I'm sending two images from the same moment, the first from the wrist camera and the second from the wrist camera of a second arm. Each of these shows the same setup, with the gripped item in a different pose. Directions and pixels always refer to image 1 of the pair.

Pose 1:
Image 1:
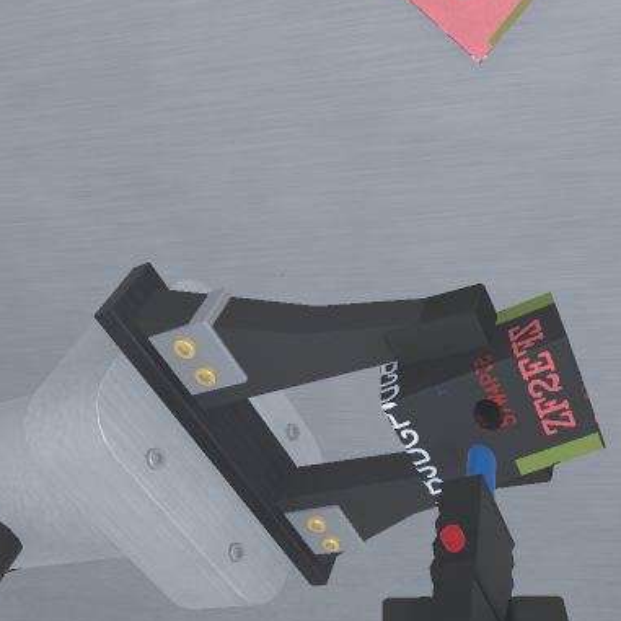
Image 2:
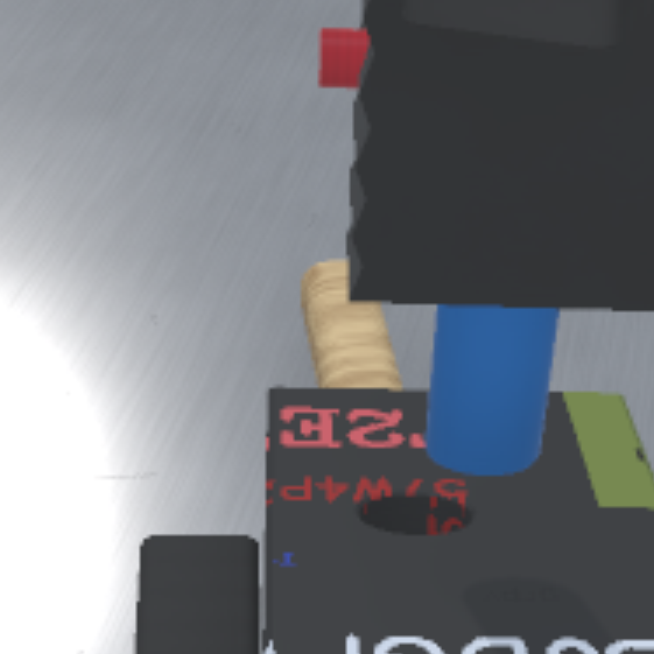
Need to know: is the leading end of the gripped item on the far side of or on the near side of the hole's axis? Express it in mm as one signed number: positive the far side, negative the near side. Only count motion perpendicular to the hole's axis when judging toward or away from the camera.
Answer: +4.5
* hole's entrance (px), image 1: (488, 415)
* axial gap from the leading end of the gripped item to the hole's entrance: 7.1 mm

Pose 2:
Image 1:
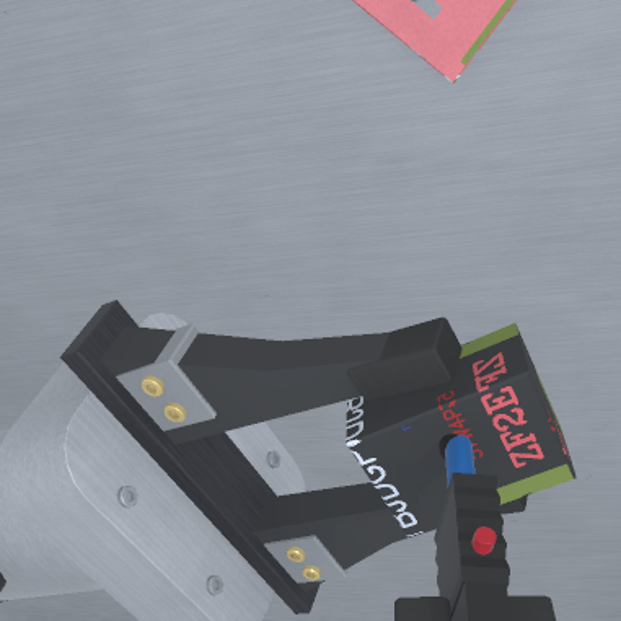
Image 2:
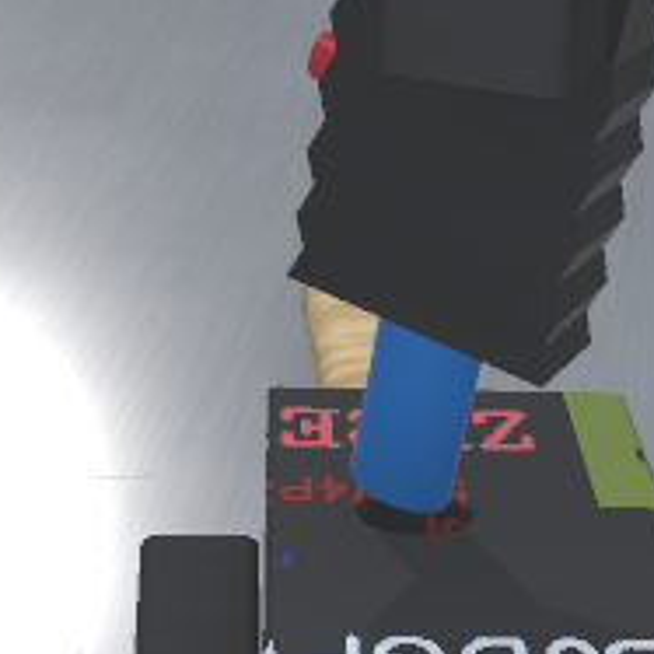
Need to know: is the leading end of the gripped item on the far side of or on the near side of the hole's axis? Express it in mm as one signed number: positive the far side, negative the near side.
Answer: -1.5
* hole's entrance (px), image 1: (454, 450)
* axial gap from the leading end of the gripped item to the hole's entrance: 1.4 mm

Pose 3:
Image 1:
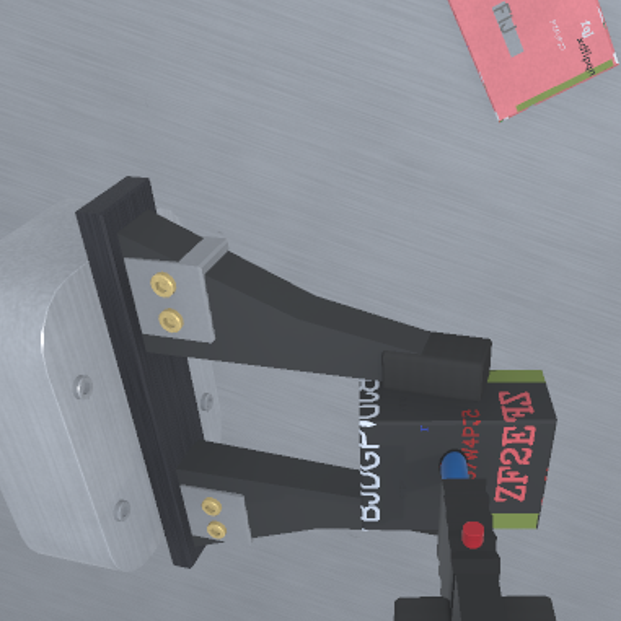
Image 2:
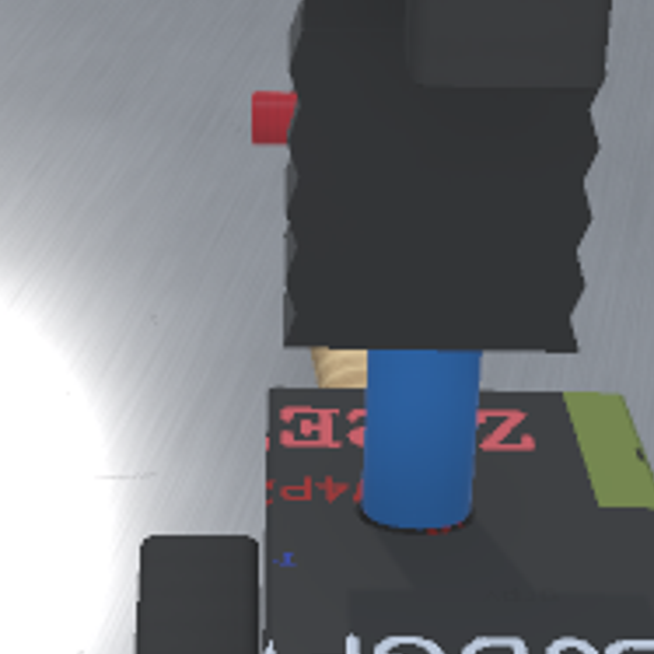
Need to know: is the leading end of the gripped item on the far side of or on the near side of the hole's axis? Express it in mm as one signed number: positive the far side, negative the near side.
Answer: 0.0
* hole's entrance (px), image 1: (453, 465)
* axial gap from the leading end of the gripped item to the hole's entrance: 0.1 mm

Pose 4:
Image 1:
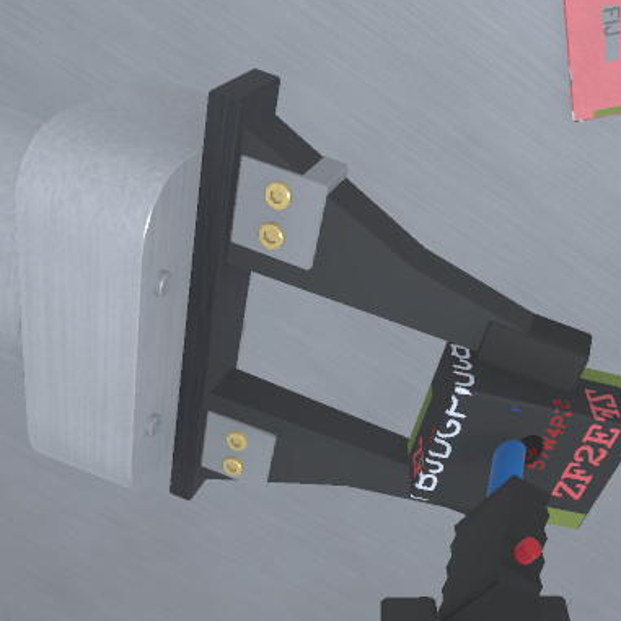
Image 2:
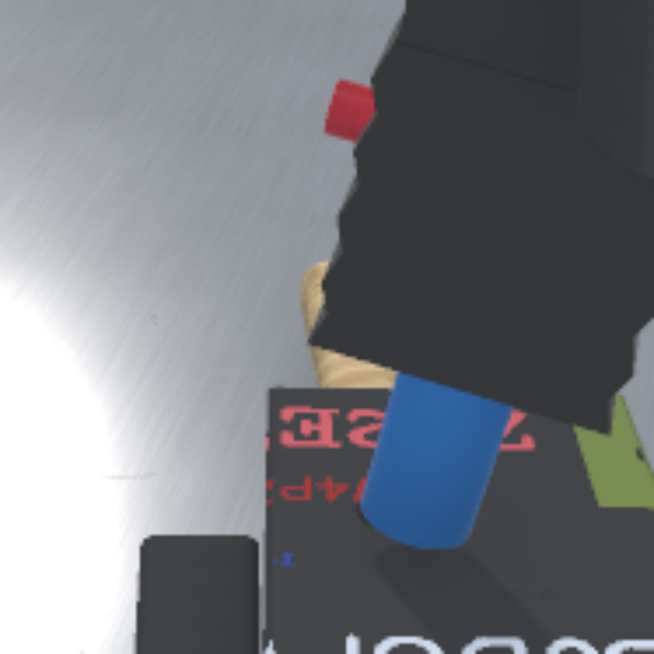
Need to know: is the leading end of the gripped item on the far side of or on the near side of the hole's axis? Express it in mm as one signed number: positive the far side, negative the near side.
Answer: -2.7
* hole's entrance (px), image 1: (528, 451)
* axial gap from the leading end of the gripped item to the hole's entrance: 2.0 mm

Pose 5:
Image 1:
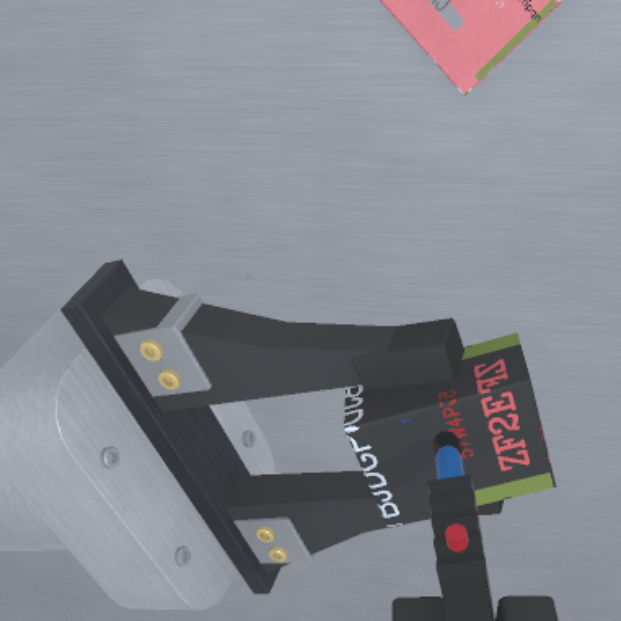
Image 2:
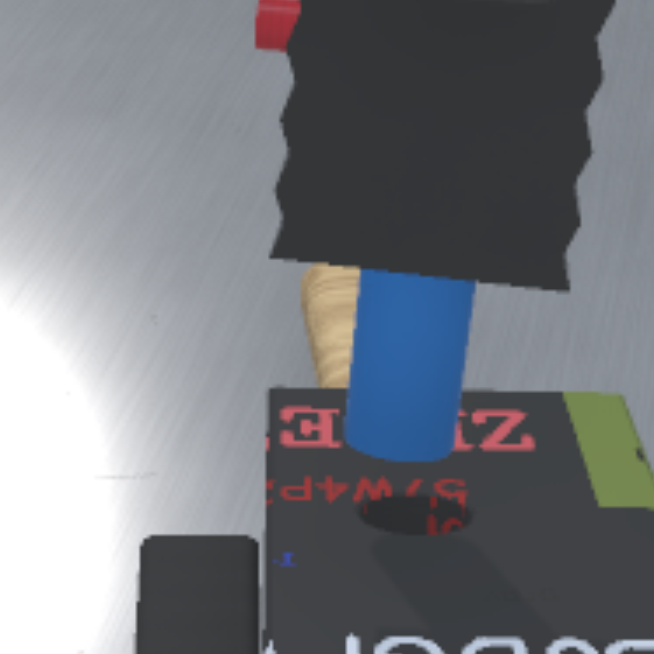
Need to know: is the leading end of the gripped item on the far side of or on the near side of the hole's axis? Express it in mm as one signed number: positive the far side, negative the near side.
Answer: -1.5
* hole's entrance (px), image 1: (447, 447)
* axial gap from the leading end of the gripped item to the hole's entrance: 5.5 mm

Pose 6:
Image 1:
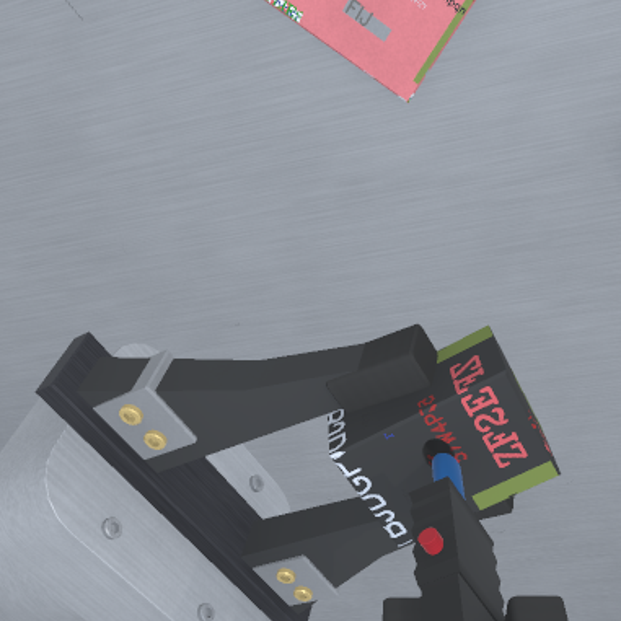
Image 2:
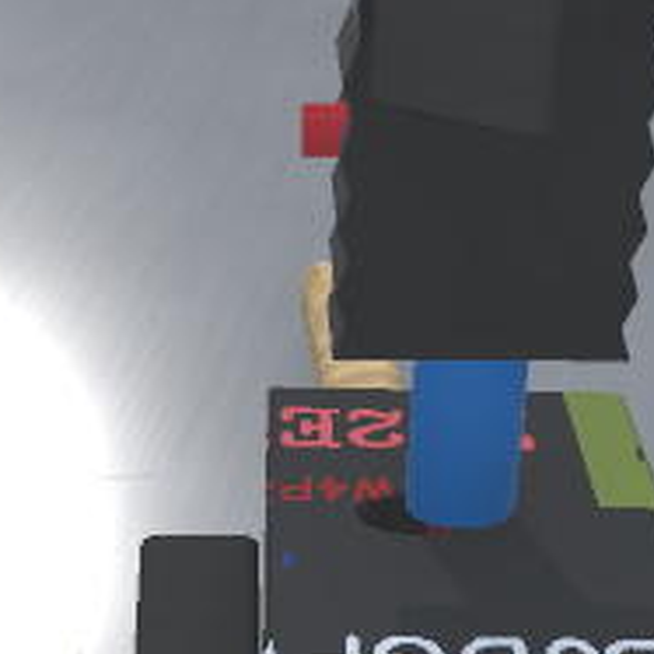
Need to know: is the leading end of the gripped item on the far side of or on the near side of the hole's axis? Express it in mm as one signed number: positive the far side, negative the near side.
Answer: +3.0
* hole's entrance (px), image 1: (438, 455)
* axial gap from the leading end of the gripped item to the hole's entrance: 0.3 mm
